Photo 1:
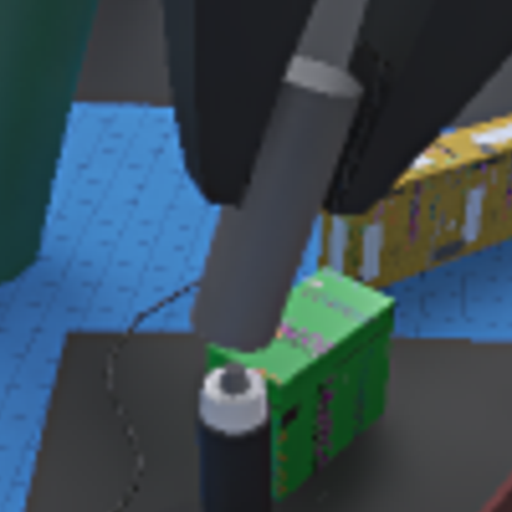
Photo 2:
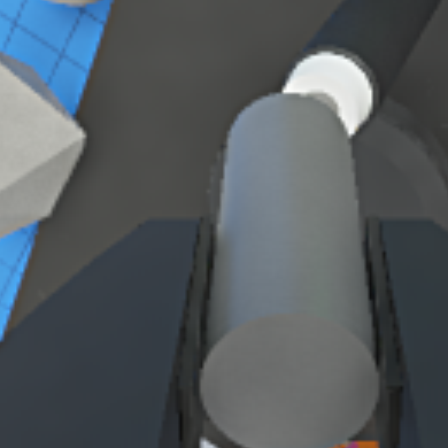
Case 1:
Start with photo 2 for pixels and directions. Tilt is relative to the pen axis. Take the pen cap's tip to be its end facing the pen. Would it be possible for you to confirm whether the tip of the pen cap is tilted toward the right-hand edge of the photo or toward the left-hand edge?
It is tilted toward the left-hand edge.
